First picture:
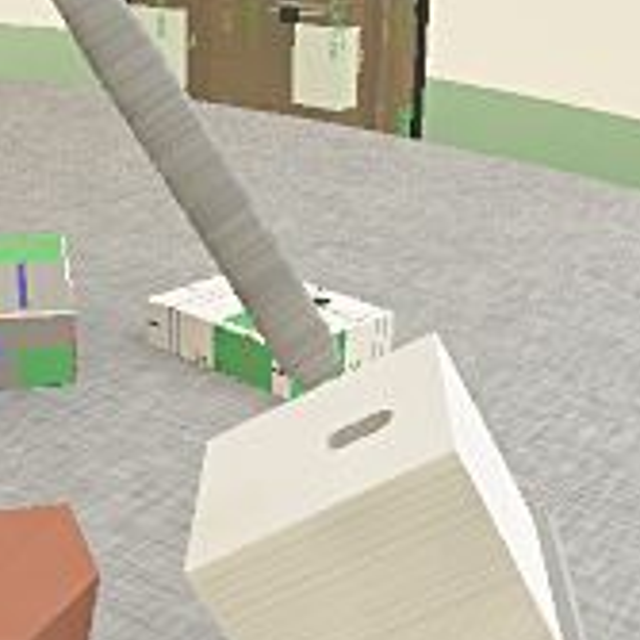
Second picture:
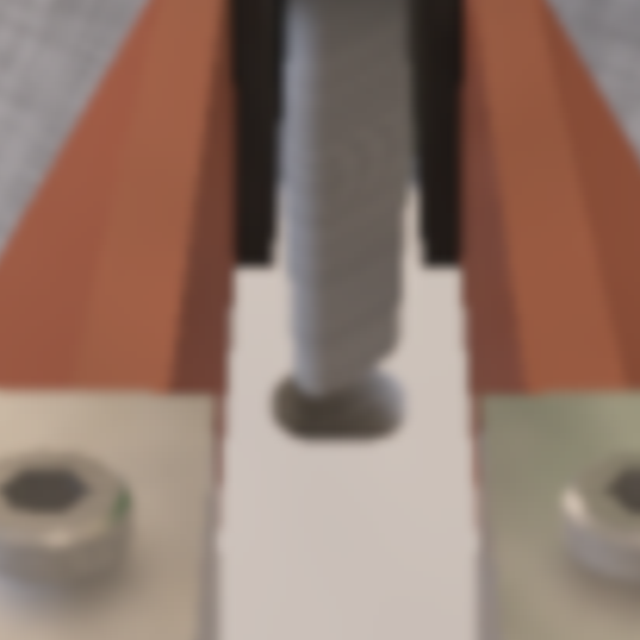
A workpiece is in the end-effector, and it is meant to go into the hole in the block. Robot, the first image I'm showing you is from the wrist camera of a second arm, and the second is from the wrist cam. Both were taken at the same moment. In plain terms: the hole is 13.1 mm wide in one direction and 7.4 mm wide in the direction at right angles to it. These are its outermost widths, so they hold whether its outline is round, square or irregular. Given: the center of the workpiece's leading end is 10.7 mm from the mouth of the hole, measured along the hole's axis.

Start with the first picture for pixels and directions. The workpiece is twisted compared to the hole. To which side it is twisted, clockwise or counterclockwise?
Counterclockwise

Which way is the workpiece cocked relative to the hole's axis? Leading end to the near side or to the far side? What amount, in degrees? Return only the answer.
2° to the near side

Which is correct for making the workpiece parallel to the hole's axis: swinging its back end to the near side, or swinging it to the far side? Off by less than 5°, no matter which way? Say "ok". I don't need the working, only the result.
ok
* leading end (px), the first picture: [323, 379]
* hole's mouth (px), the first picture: [357, 430]
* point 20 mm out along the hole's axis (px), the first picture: [298, 330]
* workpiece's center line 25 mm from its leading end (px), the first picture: [245, 249]
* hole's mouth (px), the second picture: [339, 404]
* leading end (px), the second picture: [345, 366]
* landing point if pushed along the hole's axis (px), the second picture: [346, 404]
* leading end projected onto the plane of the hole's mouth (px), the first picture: [354, 431]
